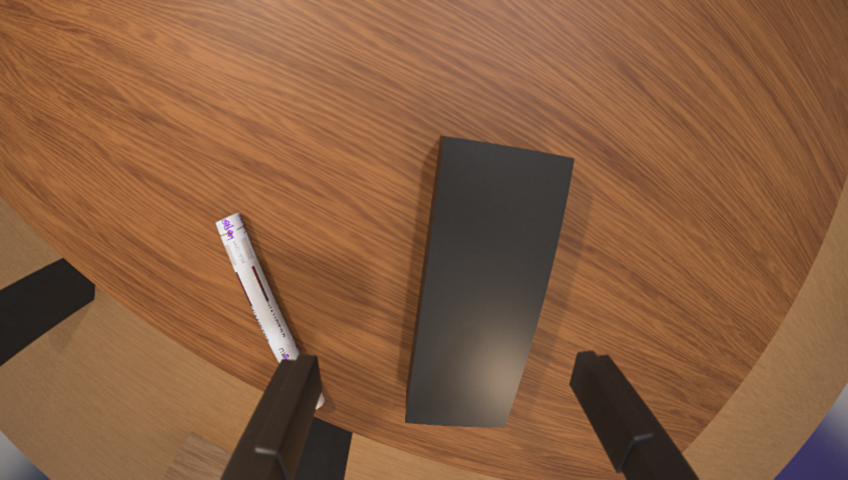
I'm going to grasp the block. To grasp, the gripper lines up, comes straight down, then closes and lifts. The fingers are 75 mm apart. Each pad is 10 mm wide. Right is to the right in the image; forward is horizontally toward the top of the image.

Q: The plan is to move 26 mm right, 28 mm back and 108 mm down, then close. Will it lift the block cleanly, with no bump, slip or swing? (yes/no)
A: yes

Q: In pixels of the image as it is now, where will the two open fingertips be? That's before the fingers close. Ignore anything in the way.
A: [412, 298] and [537, 297]

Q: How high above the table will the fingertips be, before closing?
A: 10 mm

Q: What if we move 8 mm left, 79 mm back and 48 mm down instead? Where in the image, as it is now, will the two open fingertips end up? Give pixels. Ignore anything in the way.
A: [347, 436] and [493, 436]

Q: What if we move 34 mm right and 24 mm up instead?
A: [443, 435] and [699, 398]

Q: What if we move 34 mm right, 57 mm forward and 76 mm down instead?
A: [430, 152] and [590, 160]

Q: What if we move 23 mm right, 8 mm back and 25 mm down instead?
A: [403, 349] and [599, 341]
